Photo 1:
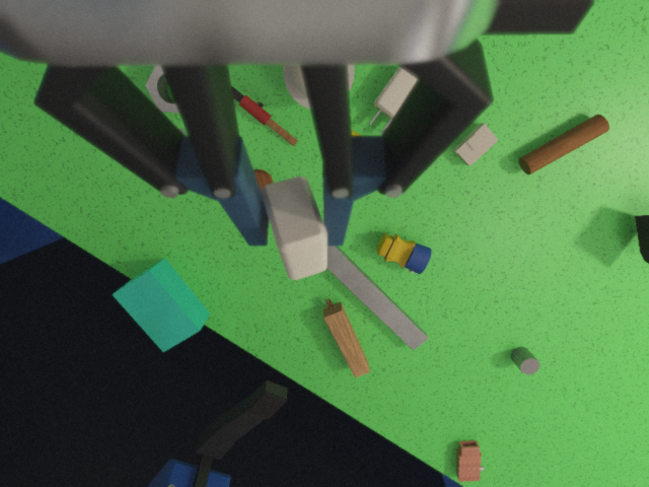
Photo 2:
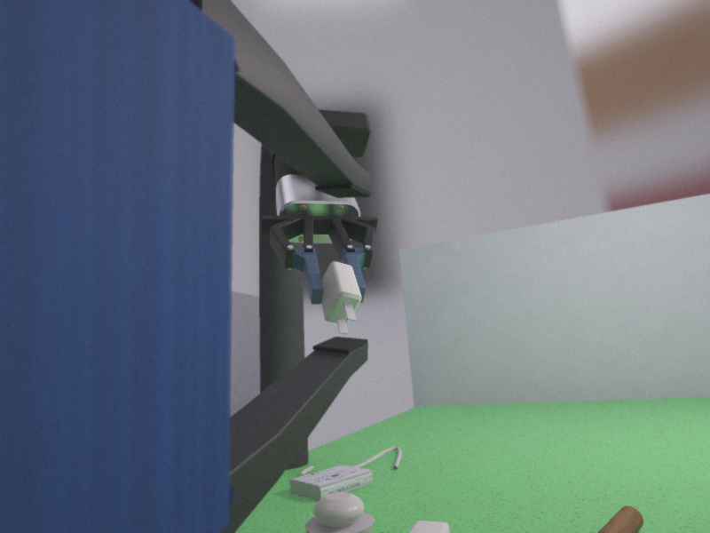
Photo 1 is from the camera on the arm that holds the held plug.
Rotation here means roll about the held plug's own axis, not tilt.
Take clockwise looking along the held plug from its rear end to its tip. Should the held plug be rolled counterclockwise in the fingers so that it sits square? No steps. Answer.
No
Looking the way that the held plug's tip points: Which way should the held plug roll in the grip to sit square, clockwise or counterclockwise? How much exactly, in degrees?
18° clockwise
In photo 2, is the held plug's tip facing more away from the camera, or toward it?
Toward
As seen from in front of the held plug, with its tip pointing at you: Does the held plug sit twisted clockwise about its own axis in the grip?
Yes
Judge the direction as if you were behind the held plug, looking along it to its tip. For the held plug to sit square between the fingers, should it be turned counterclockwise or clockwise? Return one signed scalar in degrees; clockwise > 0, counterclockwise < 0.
18
